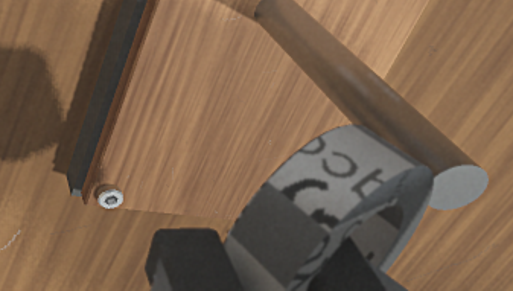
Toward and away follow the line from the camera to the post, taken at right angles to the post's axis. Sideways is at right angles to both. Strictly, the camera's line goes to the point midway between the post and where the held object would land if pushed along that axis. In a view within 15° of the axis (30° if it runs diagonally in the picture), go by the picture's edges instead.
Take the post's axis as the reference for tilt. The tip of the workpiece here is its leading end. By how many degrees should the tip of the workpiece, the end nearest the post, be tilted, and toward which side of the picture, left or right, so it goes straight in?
17° to the right
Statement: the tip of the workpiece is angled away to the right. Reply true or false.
false
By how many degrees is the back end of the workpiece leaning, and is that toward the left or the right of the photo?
17°, toward the right.
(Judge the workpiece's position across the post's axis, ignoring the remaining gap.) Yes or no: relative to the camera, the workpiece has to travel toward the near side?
No
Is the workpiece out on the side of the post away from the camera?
No
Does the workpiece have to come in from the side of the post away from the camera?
No
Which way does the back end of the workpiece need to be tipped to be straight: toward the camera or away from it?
The back end needs to be tipped toward the camera.
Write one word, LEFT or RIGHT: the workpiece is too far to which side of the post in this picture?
LEFT
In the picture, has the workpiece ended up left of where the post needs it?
Yes
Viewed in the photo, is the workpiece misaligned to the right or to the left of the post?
Left
